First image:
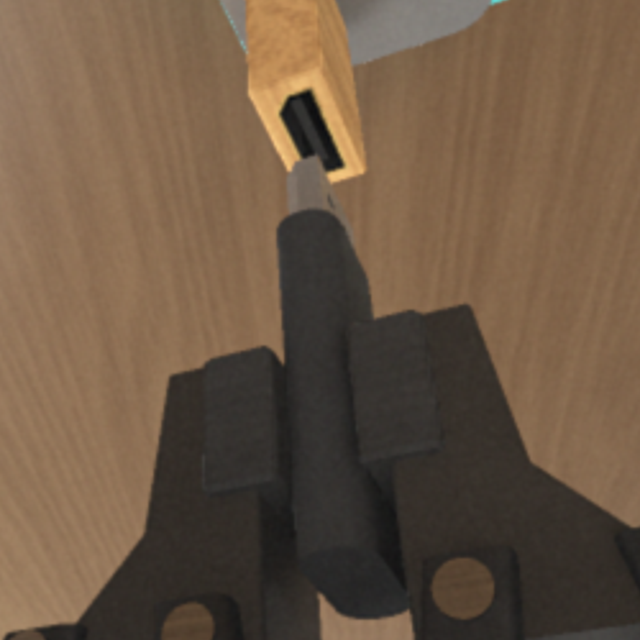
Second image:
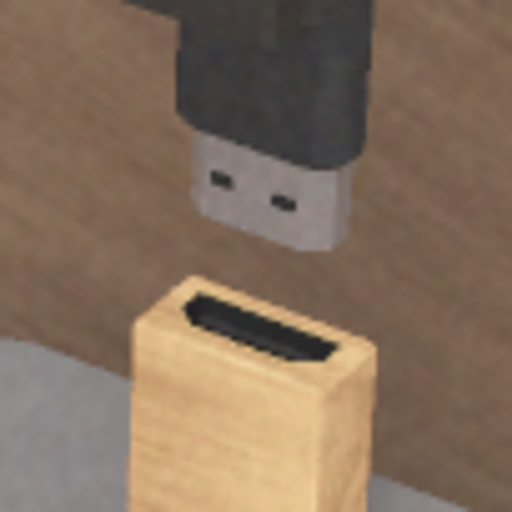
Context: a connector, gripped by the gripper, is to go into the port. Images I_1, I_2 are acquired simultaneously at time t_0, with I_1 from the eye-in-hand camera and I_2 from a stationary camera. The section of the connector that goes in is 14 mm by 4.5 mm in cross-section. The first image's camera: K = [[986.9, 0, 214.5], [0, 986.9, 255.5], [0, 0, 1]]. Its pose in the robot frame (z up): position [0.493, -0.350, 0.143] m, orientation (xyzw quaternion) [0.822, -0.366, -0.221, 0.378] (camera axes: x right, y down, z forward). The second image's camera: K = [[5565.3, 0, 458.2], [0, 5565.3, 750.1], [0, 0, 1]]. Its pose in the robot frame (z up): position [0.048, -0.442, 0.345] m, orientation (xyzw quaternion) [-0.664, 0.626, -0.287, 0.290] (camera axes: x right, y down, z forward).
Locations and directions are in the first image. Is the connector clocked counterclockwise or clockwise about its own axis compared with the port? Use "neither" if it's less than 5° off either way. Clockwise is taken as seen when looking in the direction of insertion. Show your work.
Across its tip, its midline runs from (300, 202) to (335, 192)
Matched to the port, that would run from (300, 202) to (335, 192)
So it's rolled about 0°
=> neither
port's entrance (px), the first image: (310, 135)
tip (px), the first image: (317, 197)
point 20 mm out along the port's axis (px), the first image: (322, 254)
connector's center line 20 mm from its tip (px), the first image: (331, 333)
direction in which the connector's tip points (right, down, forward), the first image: [-0.01, -0.76, 0.65]
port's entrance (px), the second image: (255, 331)
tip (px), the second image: (264, 223)
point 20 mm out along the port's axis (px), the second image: (266, 130)
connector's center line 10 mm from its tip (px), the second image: (269, 121)
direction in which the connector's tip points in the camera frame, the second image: [-0.07, 0.80, 0.60]
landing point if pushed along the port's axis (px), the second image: (258, 331)
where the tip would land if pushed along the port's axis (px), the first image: (311, 136)
